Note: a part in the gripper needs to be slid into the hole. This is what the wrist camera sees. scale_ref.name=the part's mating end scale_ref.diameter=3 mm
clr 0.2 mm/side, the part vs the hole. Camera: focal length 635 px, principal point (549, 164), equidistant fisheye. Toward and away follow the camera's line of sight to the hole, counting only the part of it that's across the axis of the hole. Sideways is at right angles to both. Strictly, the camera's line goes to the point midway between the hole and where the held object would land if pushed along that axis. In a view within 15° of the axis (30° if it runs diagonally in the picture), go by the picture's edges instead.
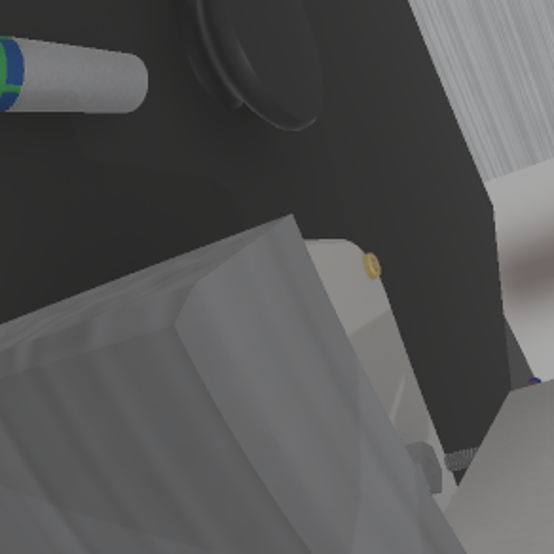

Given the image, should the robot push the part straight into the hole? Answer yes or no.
Yes. It's lined up and straight, so slide it straight in.
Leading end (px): (447, 462)
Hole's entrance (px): (431, 467)
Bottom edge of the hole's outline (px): (434, 477)
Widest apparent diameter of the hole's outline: 21 px
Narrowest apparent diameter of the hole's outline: 7 px
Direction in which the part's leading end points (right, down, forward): [-0.95, 0.30, 0.02]
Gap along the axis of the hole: 2.7 mm
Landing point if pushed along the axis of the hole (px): (431, 466)
